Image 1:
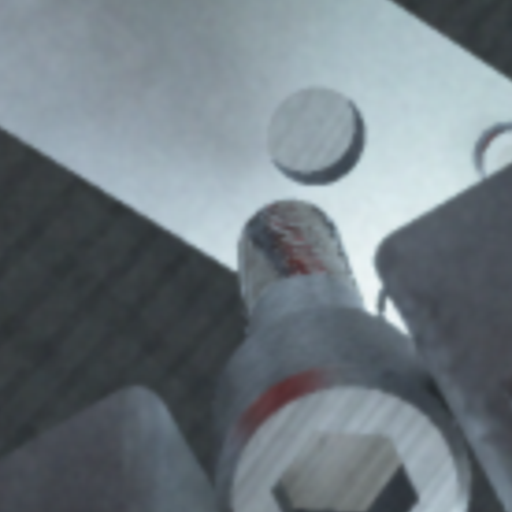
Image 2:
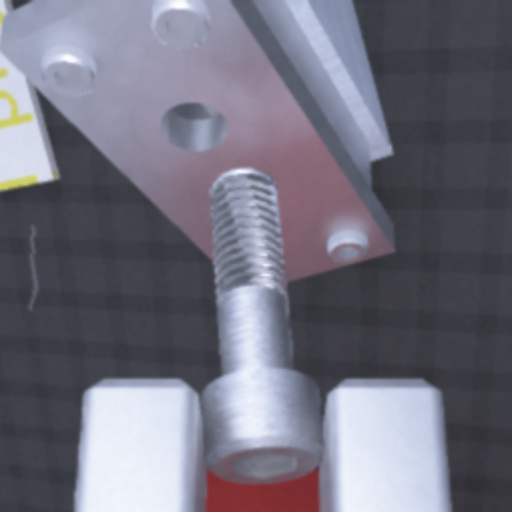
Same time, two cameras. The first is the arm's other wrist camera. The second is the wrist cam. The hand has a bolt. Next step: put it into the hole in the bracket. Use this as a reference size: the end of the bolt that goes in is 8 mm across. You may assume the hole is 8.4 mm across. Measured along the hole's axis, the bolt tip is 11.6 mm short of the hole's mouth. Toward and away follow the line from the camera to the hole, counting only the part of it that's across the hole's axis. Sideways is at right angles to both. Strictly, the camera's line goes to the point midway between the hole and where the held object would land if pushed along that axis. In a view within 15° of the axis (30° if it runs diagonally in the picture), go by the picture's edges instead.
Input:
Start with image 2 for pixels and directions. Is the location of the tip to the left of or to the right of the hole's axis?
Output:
right
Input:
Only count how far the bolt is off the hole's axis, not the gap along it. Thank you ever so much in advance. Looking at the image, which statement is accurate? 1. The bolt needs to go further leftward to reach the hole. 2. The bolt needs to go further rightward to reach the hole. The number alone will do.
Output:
1
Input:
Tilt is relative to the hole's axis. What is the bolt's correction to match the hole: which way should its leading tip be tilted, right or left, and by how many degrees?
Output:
Right, 4.2 degrees
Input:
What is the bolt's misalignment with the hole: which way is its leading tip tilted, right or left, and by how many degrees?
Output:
Left, 4.2 degrees
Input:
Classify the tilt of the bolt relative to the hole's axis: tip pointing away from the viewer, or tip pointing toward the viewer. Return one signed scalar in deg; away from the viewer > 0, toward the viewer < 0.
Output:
0.5
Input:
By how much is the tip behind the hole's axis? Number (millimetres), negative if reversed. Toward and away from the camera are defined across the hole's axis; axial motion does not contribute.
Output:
-3.5
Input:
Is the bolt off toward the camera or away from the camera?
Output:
toward the camera
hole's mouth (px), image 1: (316, 136)
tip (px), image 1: (289, 248)
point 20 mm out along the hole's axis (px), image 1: (364, 201)
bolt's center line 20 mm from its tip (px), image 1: (316, 365)
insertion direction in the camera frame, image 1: [-0.12, -0.08, 0.99]
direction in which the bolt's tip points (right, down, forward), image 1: [-0.06, -0.12, 0.99]
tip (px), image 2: (243, 189)
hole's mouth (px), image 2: (194, 127)
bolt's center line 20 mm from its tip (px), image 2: (255, 342)
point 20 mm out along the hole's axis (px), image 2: (189, 267)
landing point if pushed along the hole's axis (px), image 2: (243, 109)
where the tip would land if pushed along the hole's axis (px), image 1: (269, 205)
